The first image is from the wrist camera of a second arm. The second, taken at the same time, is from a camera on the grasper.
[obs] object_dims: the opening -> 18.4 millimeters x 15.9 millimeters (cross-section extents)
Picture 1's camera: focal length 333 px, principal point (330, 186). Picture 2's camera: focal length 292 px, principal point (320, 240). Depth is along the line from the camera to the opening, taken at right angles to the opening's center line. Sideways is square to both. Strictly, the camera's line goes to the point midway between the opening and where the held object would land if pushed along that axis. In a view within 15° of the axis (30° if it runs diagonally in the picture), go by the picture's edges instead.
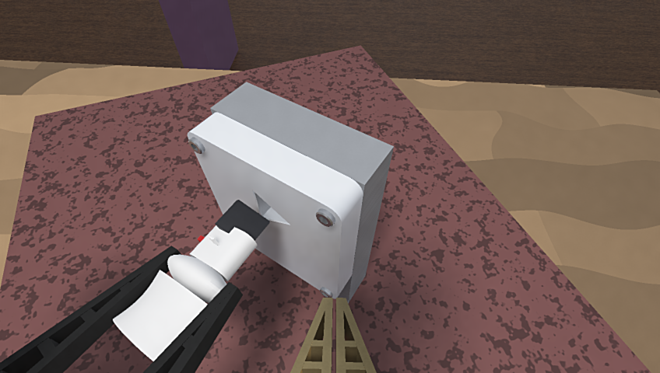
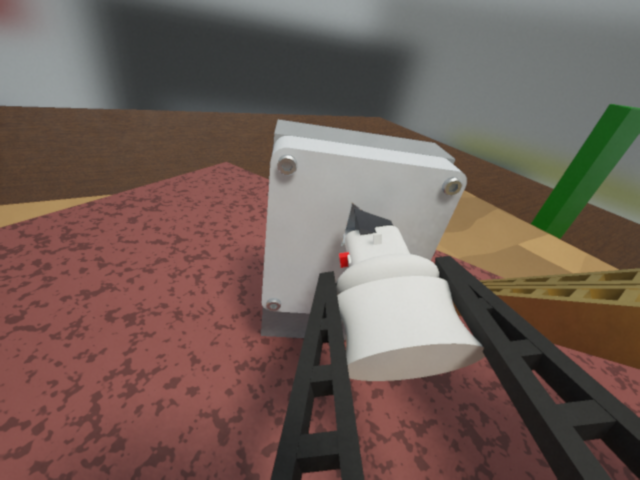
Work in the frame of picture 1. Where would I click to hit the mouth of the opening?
(267, 211)
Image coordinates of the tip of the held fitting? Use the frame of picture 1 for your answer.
(254, 214)
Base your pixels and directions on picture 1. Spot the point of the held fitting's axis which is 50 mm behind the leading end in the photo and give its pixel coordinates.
(148, 336)
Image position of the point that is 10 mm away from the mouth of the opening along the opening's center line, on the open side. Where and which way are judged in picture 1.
(250, 229)
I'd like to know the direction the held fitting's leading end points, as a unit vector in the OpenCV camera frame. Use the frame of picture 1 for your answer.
[0.53, -0.70, 0.48]
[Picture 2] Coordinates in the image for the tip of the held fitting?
(366, 223)
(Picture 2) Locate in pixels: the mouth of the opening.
(360, 226)
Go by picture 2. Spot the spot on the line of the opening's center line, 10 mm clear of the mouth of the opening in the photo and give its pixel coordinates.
(365, 241)
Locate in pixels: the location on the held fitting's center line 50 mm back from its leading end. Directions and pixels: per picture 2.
(410, 352)
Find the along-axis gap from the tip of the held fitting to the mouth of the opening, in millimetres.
6.2 mm
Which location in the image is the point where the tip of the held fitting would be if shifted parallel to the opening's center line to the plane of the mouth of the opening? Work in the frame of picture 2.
(363, 214)
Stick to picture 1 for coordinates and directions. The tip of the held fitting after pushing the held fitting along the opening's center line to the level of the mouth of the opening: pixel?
(265, 203)
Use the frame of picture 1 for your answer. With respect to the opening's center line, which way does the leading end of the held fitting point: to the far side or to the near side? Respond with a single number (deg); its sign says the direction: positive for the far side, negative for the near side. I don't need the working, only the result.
-2
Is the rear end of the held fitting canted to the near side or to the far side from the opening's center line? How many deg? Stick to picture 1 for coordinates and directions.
Far side, 2°
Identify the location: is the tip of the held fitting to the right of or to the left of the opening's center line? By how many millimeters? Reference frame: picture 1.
Left, 2.8 mm
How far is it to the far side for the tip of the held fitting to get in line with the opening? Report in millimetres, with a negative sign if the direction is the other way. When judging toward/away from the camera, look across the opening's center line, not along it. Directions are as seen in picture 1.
+4.7
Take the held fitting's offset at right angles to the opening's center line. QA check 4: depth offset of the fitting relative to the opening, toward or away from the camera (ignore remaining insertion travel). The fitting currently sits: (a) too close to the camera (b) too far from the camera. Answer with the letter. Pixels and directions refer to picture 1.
a
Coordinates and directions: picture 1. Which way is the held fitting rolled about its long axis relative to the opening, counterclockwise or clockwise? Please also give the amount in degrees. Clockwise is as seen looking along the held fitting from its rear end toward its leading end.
Counterclockwise, 16°
